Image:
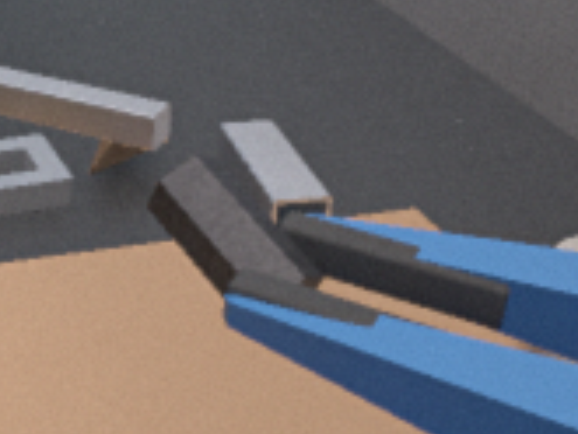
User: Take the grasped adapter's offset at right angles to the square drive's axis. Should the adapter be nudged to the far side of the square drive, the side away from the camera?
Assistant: No

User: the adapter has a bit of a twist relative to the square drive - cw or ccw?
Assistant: cw

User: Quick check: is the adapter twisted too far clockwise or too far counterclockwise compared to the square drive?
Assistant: clockwise

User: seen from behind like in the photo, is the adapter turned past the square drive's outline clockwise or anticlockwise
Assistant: clockwise

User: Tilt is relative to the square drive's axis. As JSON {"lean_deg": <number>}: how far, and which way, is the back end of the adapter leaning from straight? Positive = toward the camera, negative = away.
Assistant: {"lean_deg": 7}

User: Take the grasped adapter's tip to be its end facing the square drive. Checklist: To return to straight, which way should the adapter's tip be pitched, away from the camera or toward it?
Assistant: The tip should be pitched 7° toward the camera.

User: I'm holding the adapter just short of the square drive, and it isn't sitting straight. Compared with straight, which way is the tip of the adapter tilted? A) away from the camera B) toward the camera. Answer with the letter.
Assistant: A

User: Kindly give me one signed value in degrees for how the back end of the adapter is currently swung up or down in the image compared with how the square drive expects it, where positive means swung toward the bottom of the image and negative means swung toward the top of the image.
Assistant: +32°

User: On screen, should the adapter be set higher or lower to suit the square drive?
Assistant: higher

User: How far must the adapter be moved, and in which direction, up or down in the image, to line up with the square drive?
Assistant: 8 mm up
